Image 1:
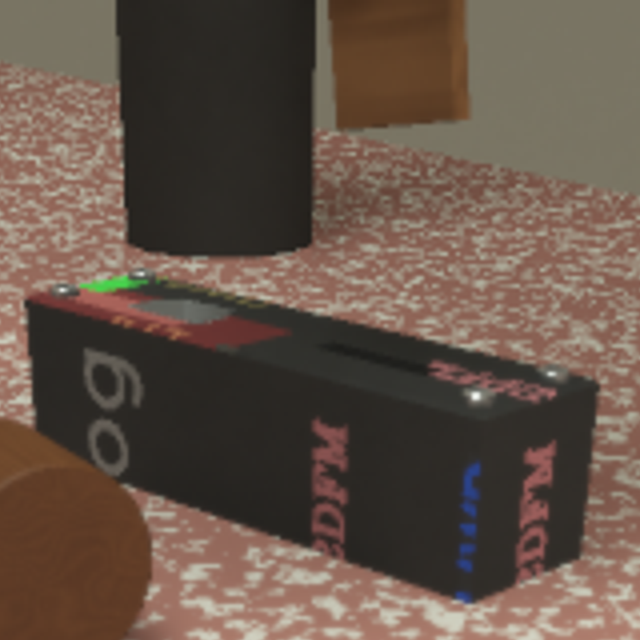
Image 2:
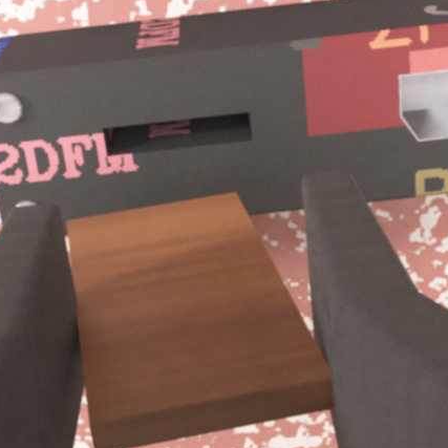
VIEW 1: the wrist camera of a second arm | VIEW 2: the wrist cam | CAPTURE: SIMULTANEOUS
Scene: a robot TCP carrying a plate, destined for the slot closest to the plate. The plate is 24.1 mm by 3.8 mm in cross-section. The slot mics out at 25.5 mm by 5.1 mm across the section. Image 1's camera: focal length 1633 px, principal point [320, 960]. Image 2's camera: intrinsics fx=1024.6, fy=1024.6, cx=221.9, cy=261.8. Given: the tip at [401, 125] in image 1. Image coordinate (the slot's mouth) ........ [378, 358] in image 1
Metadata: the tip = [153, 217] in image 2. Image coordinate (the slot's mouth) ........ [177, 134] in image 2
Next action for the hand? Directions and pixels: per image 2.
Tilt the plate's rear end 9 deg left, pivoting on its tip. Move the plate 3 mm right and 1 mm to the near side. Then push it straight in.
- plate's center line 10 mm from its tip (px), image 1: [397, 52]
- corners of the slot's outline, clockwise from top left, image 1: [313, 347], [333, 342], [446, 370], [426, 375]
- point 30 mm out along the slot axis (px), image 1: [385, 162]
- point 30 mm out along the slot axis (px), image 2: [175, 199]
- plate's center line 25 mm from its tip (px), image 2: [178, 297]
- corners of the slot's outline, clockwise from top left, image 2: [102, 128], [249, 111], [252, 140], [106, 156]
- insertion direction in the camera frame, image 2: [-0.03, -0.43, 0.90]
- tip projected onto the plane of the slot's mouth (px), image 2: [160, 137]
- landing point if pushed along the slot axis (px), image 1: [392, 361]
